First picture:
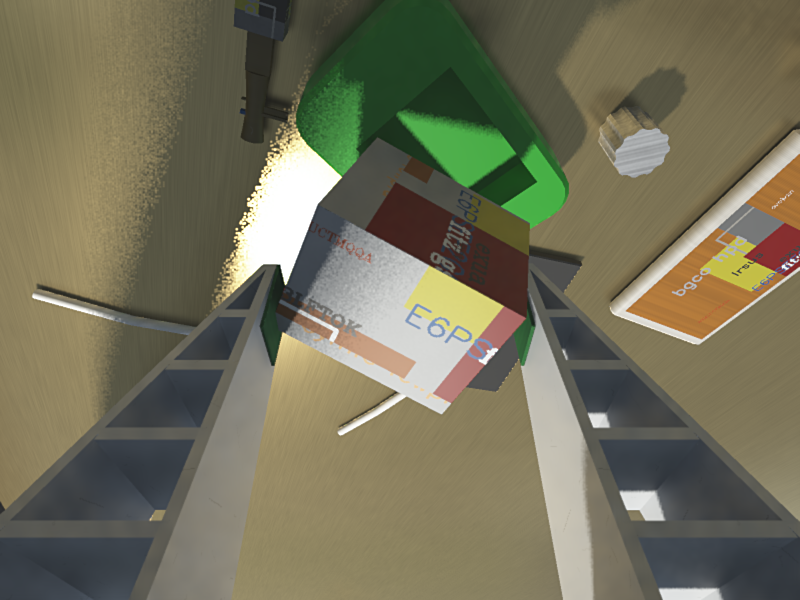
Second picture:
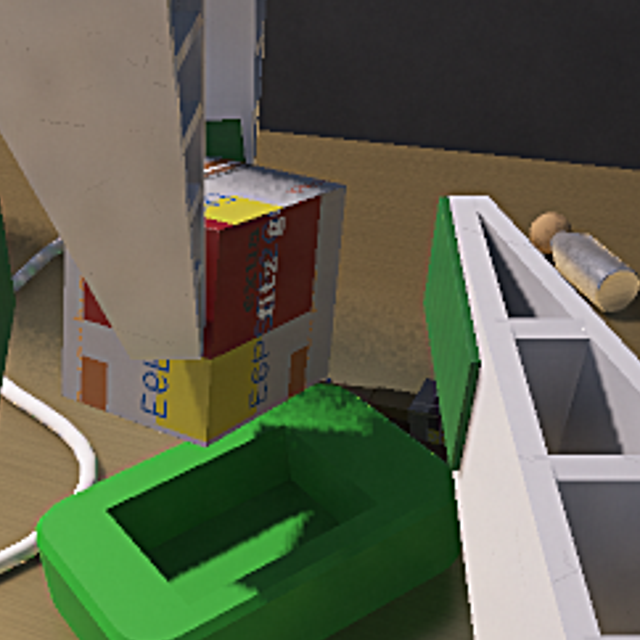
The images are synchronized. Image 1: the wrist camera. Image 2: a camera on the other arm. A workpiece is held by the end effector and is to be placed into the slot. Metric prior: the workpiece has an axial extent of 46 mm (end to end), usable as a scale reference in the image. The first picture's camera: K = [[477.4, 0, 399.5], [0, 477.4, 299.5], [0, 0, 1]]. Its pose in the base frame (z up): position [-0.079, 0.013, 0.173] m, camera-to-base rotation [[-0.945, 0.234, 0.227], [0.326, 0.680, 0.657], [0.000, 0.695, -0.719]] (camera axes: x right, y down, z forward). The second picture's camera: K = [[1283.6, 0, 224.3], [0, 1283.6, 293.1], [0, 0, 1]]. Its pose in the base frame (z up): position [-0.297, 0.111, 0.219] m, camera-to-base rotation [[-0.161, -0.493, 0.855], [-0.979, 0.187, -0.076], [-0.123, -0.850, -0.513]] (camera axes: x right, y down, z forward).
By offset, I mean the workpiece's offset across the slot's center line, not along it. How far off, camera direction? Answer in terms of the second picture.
10.7 mm too far from the camera.
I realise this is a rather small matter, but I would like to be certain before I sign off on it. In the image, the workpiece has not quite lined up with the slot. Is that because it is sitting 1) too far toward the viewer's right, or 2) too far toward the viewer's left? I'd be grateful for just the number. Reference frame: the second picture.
2
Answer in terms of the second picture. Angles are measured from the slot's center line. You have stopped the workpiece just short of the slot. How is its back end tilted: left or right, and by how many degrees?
Right, 11.6°
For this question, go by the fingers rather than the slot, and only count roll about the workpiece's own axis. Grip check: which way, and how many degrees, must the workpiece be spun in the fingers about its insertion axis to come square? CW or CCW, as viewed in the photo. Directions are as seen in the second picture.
CCW 25.3°
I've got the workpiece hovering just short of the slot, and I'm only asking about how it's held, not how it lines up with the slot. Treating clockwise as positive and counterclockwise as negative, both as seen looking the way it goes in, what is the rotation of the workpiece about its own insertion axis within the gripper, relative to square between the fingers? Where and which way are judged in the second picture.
25.3°
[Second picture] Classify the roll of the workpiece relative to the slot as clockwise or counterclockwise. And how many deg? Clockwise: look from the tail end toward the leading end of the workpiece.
24.6 degrees counterclockwise
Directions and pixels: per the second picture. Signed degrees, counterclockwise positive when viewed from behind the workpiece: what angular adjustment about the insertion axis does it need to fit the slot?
-24.6
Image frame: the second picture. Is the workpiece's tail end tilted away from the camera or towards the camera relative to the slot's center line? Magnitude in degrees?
10.8 degrees away
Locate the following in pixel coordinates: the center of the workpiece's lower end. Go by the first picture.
x=424, y=232
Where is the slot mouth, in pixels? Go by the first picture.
x=449, y=165
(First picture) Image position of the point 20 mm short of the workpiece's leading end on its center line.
x=410, y=265
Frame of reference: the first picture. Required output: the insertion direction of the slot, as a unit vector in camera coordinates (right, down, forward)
[0.00, -0.70, 0.72]
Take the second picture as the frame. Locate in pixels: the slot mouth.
x=240, y=507
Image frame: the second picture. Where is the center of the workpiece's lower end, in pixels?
x=199, y=386
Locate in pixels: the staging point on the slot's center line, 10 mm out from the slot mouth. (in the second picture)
x=234, y=473
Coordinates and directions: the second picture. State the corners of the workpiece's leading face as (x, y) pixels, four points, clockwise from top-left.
x=61, y=396, x=194, y=335, x=328, y=376, x=205, y=448
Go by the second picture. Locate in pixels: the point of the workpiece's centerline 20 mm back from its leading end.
x=204, y=303
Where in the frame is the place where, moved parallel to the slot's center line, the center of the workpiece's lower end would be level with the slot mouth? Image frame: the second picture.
x=214, y=481
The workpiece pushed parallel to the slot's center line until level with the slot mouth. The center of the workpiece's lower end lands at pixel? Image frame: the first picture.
x=421, y=185
